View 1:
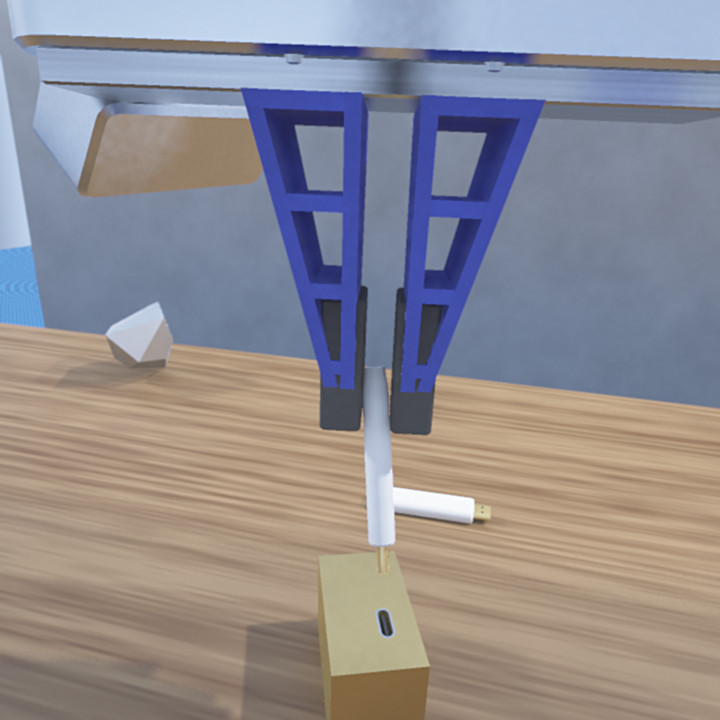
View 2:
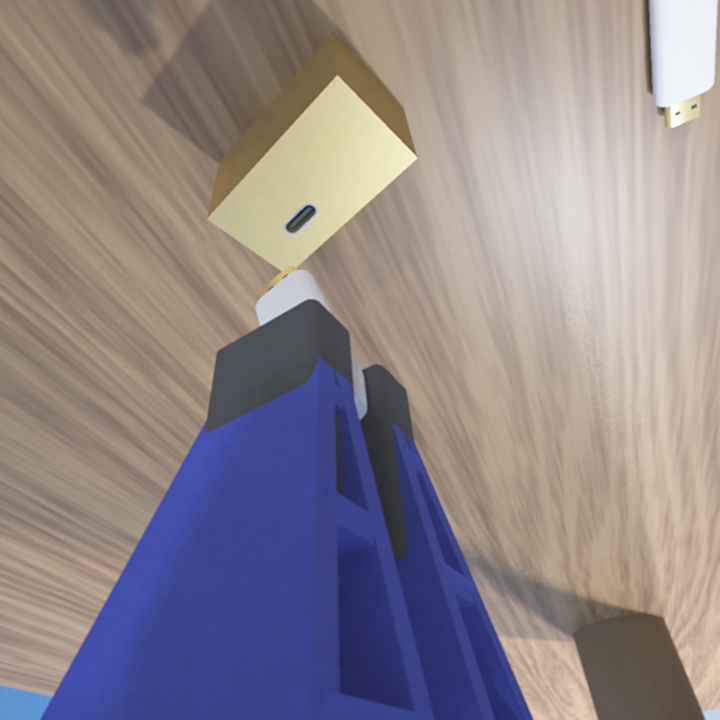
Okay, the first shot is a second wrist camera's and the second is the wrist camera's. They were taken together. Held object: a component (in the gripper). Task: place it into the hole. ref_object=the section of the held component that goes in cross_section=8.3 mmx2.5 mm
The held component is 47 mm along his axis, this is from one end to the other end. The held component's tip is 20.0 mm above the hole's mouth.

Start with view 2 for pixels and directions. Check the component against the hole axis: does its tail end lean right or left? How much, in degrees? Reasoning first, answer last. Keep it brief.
Leading end at [279, 280]
10 mm back along its center line: [288, 302]
If it were straight, that would be at [278, 314]
The difference has a component of 9.5 px right
At about 5.45 px/mm, that's 9.5 / 5.45 = 1.7 mm
Its tail end leans asin(1.7 / 10) = 10° that way, so its leading end points left
Final answer: 10 degrees right
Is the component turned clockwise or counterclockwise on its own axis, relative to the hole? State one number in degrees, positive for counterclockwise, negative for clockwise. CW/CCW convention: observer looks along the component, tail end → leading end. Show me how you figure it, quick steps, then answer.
Across its leading end, its midline runs from [264, 293] to [295, 267]
Matched to the hole, that would run from [267, 295] to [292, 264]
So it's rolled about 11° clockwise
Final answer: -11
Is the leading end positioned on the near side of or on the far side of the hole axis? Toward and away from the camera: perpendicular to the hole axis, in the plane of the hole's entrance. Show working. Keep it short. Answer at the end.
View 2: leading end at [279, 280], hole at [300, 219]
View 1: leading end at [383, 567], hole at [385, 622]
Let g be the gap along the axis, d the offset away from view 2's camera, and s the offset to the right in view 2
s ≈ -3.9 mm
In view 2 it looks 12.0 mm out along the axis: 0.54 g + 0.84 d + 0.02 s = 12.0
In view 1 it looks 11.6 mm out along the axis: 0.72 g - 0.43 d + 0.55 s = 11.6
Solving: g = 20.0 mm, d = 1.5 mm
Final answer: Far side
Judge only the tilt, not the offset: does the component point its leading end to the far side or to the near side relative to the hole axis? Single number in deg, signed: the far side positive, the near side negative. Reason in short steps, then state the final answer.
If it were straight, the component would be seen about 39° from end-on
It's seen about 24° from end-on
Its tail end leans 39 - 24 = 15° to the near side, so its leading end points to the far side
Final answer: 15
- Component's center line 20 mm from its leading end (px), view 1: [379, 482]
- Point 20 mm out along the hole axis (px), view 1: [389, 557]
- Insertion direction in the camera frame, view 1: [-0.04, 0.94, 0.34]
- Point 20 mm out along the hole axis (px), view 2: [299, 275]
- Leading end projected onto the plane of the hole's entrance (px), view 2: [282, 223]
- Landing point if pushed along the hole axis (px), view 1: [379, 634]
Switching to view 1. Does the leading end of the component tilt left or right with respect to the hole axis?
Right
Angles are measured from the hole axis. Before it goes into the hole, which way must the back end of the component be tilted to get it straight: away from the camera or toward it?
The back end must be tilted 18° toward the camera.
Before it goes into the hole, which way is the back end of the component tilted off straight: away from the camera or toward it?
The back end is tilted 18° away from the camera.
